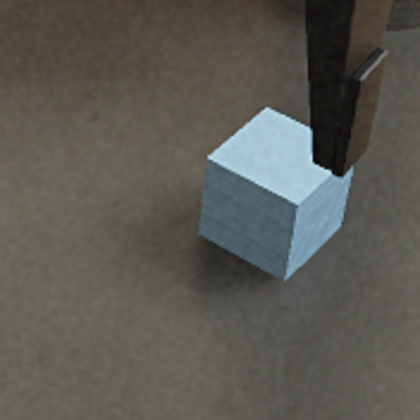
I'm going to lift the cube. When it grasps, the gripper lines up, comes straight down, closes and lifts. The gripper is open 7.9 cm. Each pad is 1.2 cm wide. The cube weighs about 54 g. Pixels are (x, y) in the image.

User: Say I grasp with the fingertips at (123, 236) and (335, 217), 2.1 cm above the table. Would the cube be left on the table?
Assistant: Yes
